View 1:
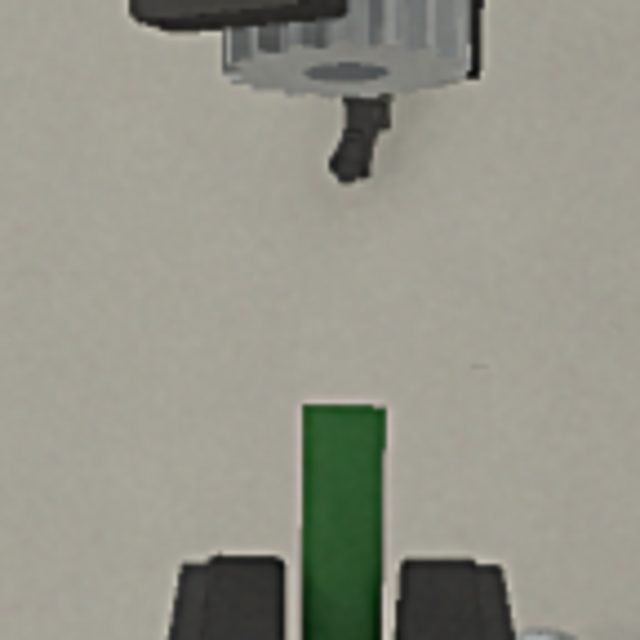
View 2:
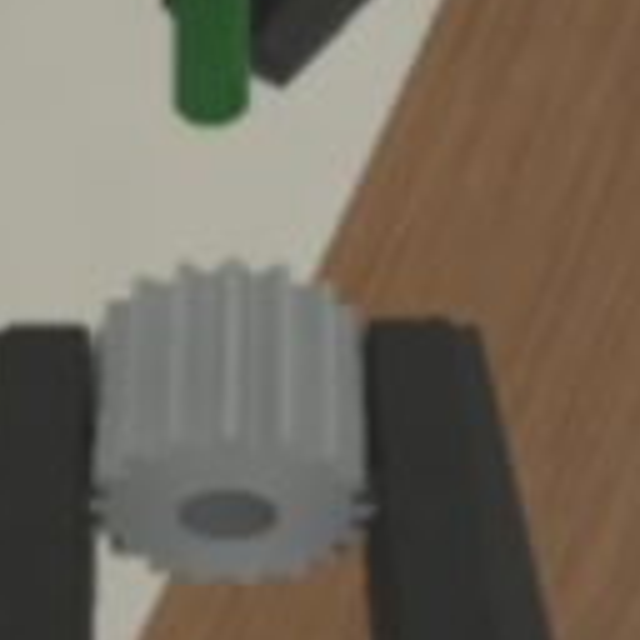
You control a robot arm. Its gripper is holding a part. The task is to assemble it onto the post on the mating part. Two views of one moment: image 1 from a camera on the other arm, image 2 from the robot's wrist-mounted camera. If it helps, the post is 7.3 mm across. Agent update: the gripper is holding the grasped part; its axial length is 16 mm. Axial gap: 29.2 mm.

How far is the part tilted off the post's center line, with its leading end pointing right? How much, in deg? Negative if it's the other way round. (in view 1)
1
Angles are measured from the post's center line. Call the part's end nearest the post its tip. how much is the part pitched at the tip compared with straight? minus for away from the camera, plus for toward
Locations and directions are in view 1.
+2°
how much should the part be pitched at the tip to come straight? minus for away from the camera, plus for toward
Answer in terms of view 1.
-2°
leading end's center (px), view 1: (346, 72)
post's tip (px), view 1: (344, 406)
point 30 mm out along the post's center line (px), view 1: (348, 67)
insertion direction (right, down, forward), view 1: [-0.01, 1.00, -0.04]
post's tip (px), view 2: (210, 99)
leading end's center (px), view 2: (230, 342)
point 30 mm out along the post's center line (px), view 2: (213, 354)
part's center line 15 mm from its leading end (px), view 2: (228, 501)
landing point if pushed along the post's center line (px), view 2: (226, 95)
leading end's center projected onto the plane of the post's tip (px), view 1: (342, 406)
